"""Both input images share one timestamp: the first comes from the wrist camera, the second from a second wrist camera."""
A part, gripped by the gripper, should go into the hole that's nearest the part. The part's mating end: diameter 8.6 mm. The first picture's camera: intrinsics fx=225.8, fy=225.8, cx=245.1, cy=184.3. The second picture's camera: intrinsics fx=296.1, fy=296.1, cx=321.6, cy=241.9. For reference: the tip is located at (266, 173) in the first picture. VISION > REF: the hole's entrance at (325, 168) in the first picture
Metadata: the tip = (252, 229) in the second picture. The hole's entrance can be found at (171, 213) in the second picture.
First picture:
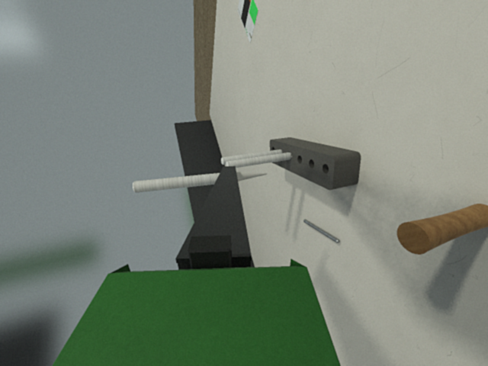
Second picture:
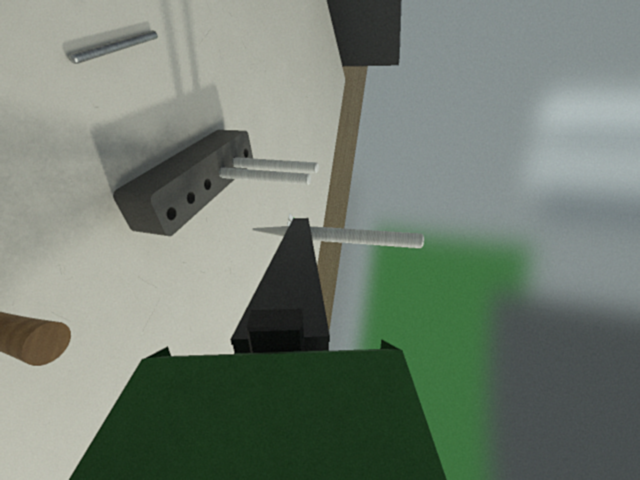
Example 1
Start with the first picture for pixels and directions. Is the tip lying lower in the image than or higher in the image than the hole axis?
Higher
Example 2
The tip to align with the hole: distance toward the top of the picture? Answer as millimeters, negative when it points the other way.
-4.8
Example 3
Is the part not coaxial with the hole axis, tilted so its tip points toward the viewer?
Yes
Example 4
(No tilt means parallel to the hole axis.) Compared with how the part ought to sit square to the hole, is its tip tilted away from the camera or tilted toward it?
Toward it
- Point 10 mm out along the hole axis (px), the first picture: (316, 170)
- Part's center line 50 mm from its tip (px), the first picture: (208, 179)
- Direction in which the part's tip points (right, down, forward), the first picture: [0.98, -0.11, 0.19]
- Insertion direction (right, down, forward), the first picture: [0.94, -0.17, 0.29]
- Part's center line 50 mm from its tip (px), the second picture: (329, 234)
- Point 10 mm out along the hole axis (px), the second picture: (184, 215)
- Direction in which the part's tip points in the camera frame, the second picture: [-0.99, -0.07, 0.14]
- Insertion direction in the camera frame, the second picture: [-0.96, -0.12, 0.24]
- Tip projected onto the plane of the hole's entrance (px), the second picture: (174, 219)
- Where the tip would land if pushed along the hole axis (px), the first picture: (325, 163)
